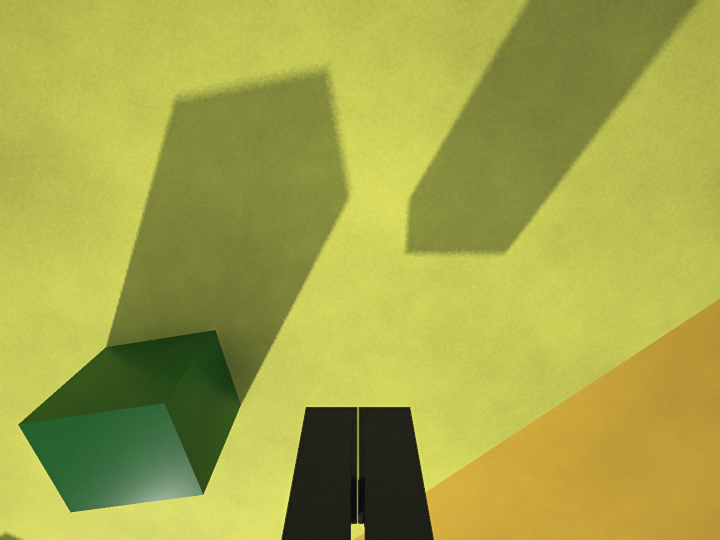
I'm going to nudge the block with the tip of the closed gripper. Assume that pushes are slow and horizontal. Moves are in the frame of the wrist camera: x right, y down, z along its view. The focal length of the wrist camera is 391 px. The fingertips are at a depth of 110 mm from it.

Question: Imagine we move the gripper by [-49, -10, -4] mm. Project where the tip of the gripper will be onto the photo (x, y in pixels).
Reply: [177, 395]

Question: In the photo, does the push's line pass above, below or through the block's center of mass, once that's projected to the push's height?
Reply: Above it

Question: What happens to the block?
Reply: It slides, and turns counterclockwise by about 15° (seen from above).

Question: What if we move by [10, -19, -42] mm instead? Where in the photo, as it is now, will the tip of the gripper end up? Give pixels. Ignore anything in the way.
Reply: [415, 417]

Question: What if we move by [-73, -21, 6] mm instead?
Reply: [112, 348]

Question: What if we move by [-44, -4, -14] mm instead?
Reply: [181, 433]

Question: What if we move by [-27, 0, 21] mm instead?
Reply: [279, 402]
